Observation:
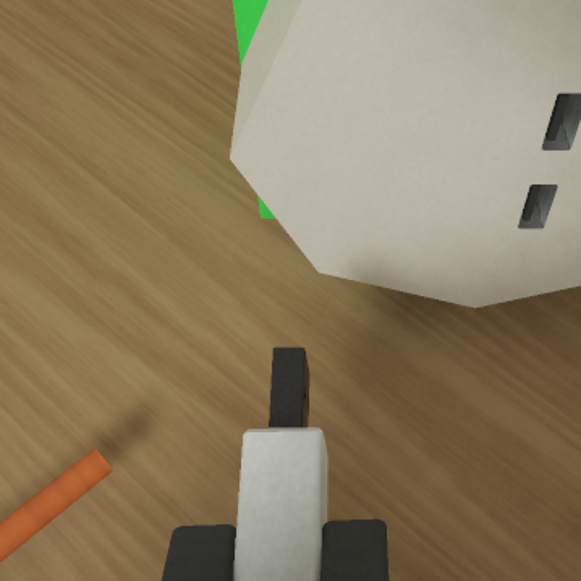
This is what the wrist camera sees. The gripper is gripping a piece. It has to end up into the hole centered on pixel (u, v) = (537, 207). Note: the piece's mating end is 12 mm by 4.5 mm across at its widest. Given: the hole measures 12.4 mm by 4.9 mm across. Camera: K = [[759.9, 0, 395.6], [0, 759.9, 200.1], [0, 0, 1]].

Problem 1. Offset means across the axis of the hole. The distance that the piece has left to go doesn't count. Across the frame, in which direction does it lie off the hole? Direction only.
left
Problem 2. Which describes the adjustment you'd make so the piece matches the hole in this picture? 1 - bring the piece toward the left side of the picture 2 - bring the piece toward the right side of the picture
2
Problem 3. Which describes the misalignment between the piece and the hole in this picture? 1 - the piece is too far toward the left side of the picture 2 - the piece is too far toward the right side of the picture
1
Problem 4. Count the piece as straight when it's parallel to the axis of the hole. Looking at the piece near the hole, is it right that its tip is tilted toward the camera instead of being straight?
Yes
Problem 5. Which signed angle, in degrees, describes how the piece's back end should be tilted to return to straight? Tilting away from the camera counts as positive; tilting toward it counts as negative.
-9°
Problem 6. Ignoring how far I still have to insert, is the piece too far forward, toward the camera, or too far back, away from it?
It's too far forward.
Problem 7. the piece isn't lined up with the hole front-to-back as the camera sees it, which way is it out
forward, toward the camera
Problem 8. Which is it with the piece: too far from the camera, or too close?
Too close to the camera, 5 mm.
